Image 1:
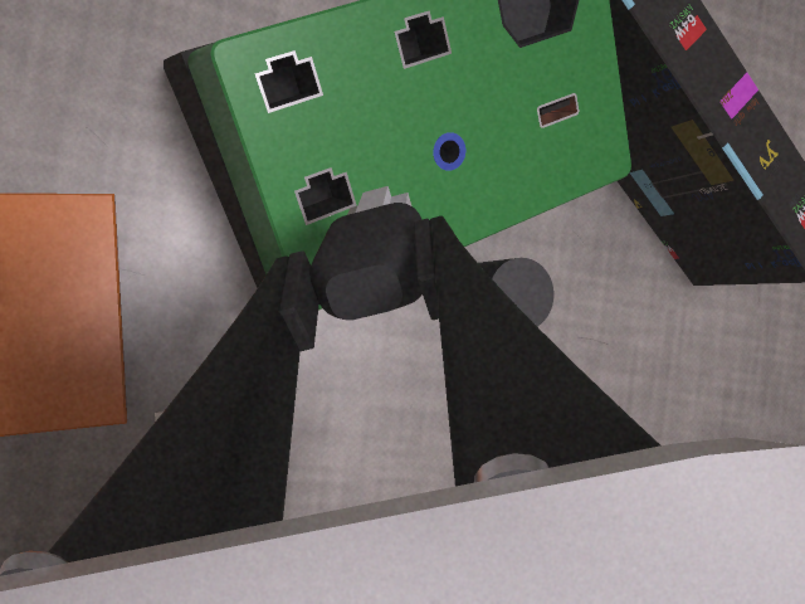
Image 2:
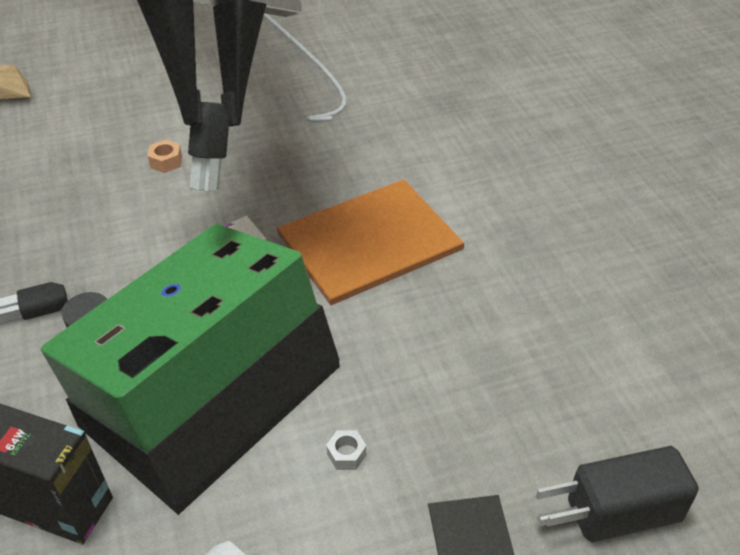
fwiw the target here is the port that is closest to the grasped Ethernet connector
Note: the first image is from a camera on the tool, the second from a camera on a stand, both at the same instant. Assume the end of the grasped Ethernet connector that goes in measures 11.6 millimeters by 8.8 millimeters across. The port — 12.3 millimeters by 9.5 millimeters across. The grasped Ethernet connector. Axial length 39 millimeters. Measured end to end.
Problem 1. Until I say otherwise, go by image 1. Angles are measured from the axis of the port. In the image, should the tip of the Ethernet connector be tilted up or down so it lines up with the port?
down

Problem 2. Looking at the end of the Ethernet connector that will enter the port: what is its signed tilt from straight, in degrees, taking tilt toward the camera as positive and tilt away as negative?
-24°

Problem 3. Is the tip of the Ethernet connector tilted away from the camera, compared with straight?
Yes
